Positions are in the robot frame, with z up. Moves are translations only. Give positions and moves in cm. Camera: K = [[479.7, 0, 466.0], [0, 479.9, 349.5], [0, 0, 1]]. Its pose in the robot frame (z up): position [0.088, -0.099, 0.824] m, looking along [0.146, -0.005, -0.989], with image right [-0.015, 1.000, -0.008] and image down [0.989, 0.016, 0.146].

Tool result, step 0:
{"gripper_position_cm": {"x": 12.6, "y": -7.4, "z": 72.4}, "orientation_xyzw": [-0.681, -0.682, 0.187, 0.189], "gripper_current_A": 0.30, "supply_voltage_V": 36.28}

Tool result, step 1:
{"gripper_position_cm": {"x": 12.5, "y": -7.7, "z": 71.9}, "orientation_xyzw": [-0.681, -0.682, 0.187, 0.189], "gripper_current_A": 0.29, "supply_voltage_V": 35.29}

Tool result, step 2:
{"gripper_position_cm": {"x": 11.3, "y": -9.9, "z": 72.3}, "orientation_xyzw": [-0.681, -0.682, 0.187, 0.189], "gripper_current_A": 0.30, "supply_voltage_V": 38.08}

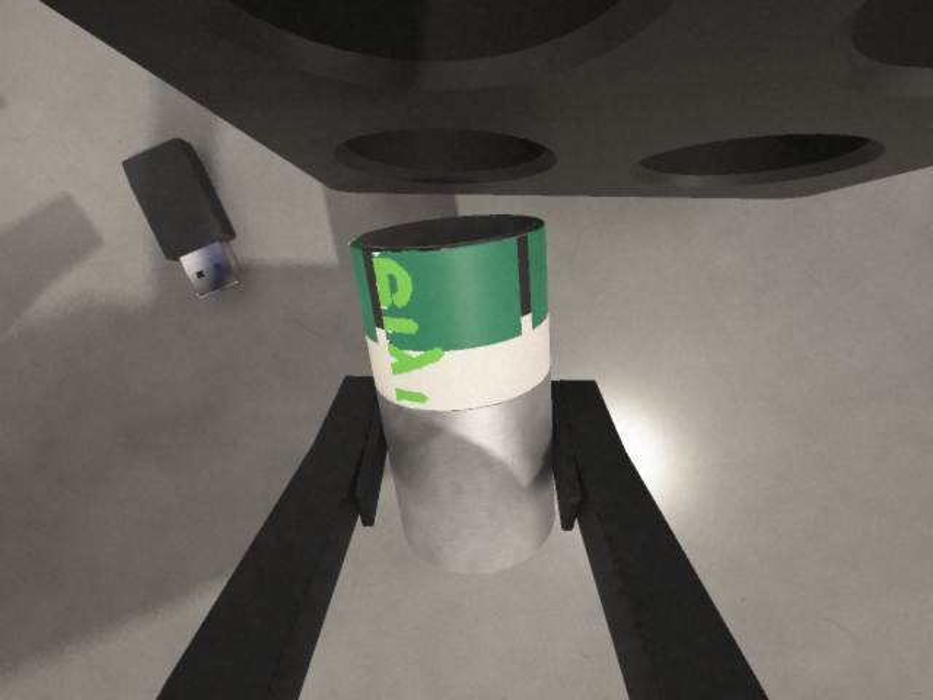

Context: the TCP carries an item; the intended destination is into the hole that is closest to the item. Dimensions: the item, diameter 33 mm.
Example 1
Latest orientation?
[-0.681, -0.682, 0.187, 0.189]
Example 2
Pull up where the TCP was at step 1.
{"x": 12.5, "y": -7.7, "z": 71.9}
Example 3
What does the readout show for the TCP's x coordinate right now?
11.3
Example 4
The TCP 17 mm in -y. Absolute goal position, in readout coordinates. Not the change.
{"x": 11.3, "y": -11.6, "z": 72.3}
